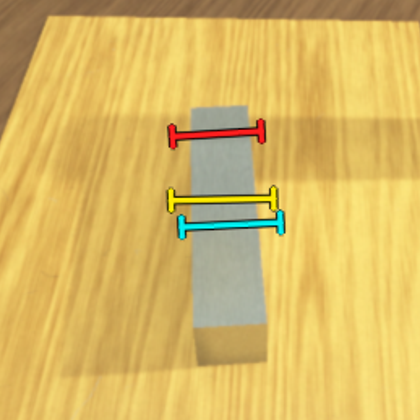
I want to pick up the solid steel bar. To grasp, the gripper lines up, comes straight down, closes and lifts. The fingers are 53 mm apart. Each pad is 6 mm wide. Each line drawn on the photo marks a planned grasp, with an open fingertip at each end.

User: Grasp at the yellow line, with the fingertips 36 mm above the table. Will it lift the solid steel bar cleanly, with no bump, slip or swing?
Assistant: No.
